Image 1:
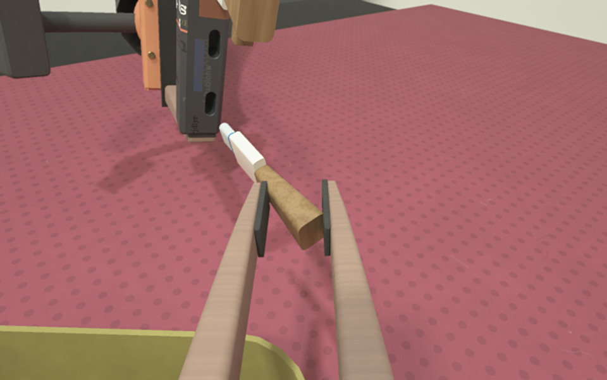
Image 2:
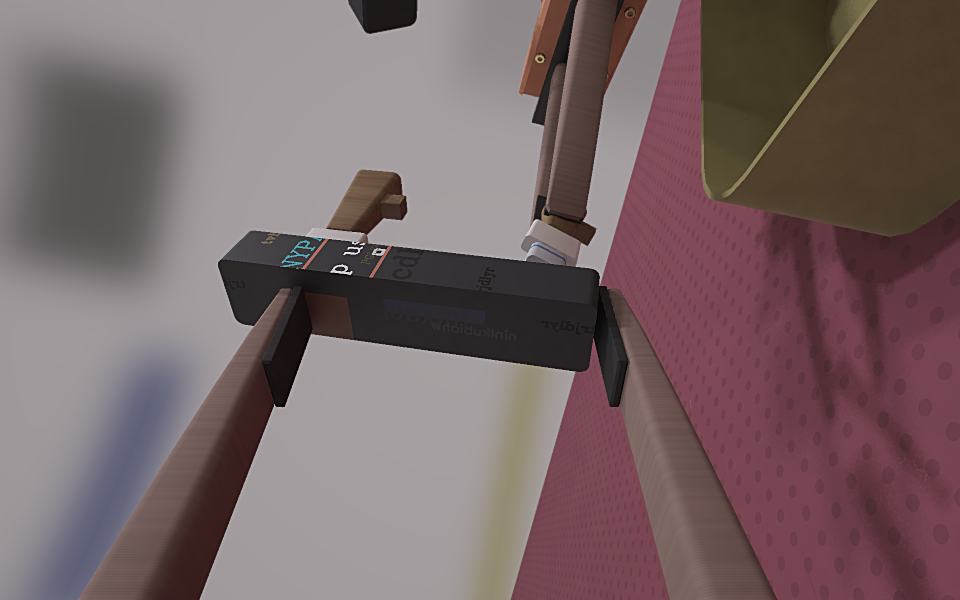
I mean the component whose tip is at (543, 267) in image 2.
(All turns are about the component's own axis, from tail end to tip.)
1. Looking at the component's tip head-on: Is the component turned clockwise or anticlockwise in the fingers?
Clockwise
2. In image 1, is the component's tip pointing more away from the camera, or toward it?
Away
